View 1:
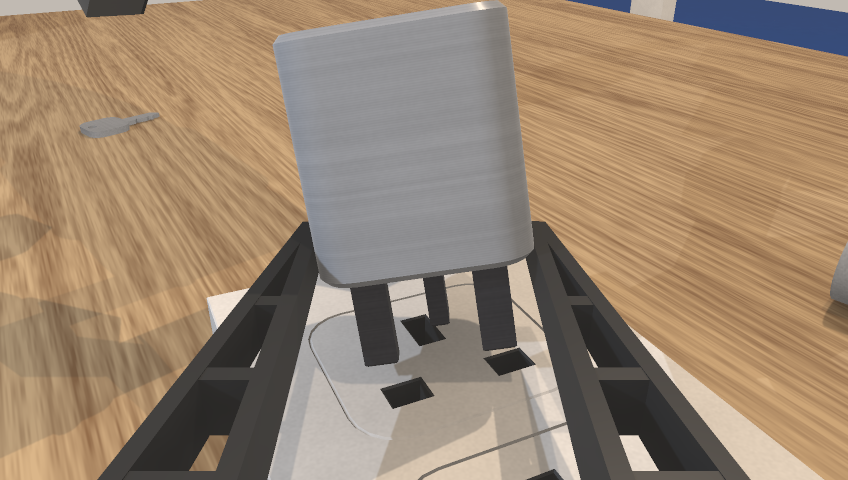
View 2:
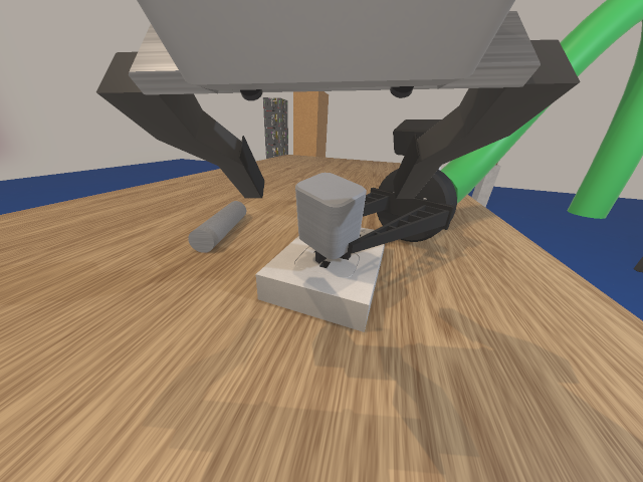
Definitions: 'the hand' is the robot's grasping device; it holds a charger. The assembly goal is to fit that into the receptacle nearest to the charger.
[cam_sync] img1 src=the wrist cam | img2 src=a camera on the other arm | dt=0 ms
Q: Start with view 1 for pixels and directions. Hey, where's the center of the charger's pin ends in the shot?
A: (440, 333)

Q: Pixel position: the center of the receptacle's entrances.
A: (438, 349)

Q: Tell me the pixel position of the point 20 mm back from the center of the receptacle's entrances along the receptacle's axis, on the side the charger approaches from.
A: (439, 263)

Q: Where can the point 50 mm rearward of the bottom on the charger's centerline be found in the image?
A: (400, 79)

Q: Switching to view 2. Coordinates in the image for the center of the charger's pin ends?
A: (327, 255)

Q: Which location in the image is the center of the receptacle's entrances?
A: (328, 259)

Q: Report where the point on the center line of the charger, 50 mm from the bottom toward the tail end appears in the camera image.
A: (329, 201)

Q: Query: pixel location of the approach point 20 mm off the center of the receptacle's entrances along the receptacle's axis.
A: (329, 237)

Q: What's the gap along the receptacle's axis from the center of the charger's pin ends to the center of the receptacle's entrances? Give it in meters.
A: 0.004 m

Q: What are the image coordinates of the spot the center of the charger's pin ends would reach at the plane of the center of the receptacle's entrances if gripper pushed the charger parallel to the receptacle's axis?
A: (327, 259)

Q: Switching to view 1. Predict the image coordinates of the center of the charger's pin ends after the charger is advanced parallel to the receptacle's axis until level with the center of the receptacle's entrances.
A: (440, 348)

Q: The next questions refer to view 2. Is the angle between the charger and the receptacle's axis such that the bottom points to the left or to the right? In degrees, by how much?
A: right, 1 deg

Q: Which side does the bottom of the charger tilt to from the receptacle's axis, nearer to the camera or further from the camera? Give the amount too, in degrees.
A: further, 15 deg

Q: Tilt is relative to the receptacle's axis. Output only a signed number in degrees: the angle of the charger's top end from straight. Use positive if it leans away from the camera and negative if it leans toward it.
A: -15

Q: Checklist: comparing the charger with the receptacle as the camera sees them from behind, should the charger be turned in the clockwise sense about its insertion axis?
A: No

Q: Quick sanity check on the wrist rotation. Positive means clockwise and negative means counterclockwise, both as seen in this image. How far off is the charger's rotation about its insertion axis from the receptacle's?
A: 25°

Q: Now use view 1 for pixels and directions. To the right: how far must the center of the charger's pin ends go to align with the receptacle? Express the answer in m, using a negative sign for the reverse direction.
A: 0.000
